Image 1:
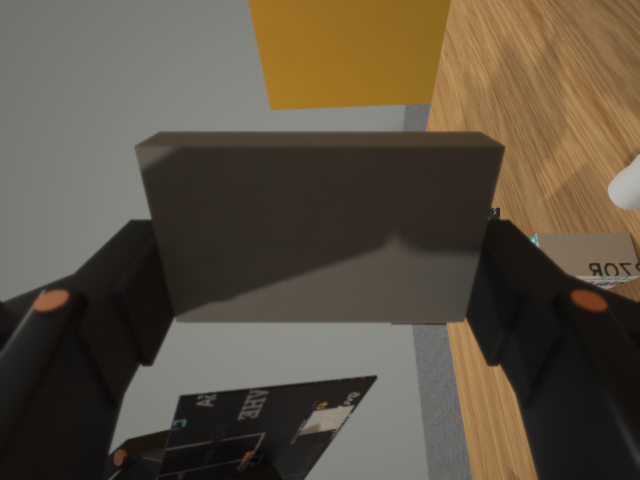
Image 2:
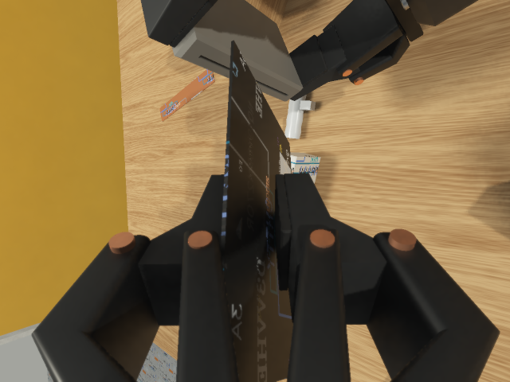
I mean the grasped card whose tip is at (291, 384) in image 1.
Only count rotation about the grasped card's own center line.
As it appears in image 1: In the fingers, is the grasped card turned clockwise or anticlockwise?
clockwise
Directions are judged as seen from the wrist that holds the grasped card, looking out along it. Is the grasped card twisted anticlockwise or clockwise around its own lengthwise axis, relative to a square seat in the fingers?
anticlockwise
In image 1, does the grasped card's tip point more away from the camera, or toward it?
toward
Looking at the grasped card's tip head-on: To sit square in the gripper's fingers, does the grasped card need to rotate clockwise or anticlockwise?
anticlockwise
